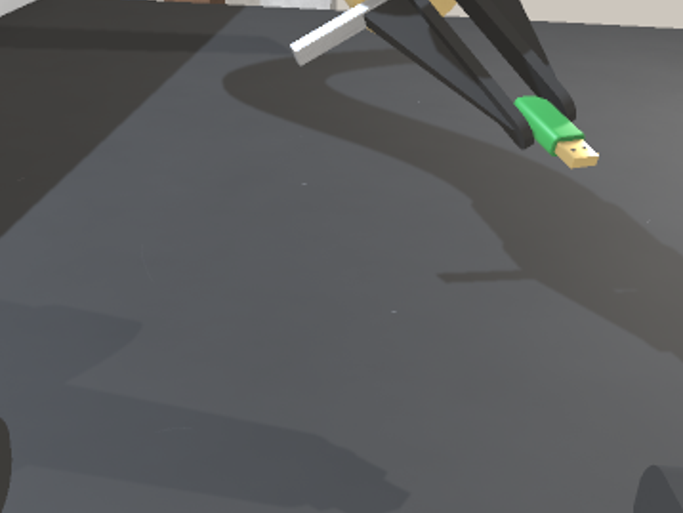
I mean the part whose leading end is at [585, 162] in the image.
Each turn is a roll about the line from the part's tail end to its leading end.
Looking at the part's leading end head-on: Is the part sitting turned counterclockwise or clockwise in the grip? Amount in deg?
clockwise, 28°

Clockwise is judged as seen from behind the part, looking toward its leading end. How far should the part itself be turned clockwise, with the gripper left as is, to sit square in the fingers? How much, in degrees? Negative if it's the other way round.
28

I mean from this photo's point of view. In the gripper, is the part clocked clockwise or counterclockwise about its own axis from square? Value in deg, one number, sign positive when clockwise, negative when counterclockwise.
28

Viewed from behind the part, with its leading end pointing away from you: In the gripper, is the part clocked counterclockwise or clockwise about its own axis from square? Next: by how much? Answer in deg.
counterclockwise, 28°

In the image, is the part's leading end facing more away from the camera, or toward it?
toward
